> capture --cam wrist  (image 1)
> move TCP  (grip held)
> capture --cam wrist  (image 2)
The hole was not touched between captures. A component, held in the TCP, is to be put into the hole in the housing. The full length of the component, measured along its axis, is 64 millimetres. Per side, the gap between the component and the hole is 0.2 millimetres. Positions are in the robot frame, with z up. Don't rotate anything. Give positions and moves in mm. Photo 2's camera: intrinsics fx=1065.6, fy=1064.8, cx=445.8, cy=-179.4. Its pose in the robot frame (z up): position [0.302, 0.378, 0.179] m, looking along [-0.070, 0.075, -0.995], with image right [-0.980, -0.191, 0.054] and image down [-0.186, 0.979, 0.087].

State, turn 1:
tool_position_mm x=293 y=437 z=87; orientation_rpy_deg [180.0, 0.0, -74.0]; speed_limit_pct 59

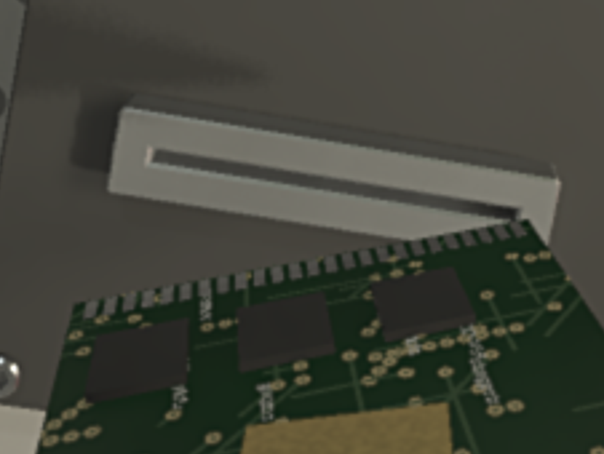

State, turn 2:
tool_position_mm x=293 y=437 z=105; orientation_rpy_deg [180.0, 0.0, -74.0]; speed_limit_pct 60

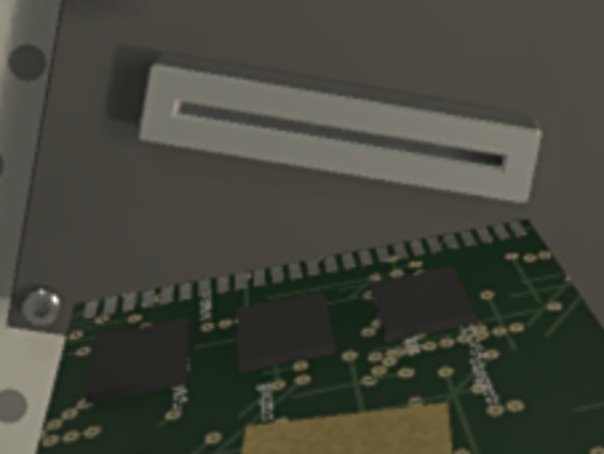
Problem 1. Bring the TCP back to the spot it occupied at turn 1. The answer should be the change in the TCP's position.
x=0 y=0 z=-18

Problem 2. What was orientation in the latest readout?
[180.0, 0.0, -74.0]

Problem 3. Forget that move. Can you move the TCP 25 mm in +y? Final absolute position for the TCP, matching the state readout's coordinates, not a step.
x=293 y=462 z=105
